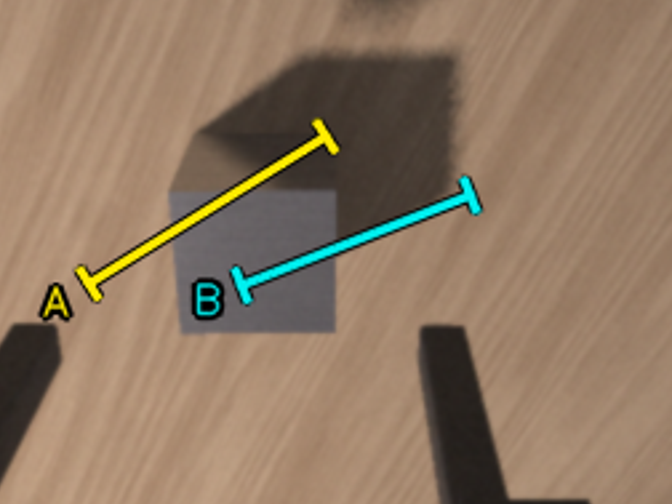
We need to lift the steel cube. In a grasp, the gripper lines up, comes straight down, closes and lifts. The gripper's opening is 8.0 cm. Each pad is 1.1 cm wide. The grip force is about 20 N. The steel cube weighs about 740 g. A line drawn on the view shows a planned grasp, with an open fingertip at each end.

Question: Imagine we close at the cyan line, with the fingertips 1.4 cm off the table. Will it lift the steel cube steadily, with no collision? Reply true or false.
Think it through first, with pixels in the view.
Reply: Open fingertips: (241, 285) and (470, 195)
Way in: a finger hits the steel cube at (225, 333).
Answer: false
